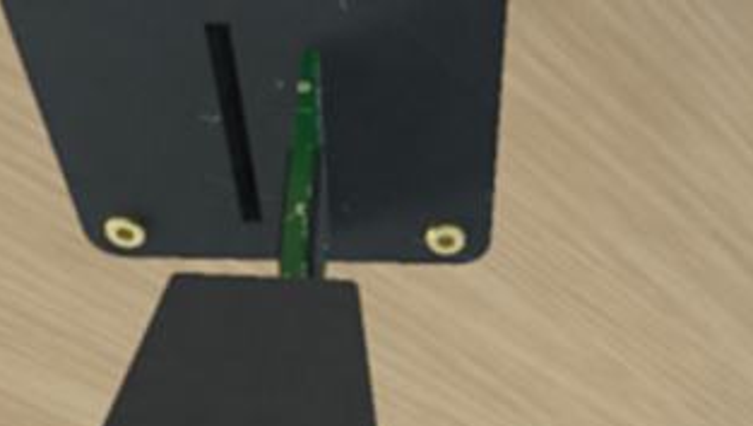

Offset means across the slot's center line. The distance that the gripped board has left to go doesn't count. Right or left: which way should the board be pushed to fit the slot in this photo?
It should be pushed to the left.
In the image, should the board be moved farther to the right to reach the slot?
No
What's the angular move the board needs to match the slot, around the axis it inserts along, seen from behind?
2 degrees counterclockwise
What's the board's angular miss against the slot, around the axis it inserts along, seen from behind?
2 degrees clockwise
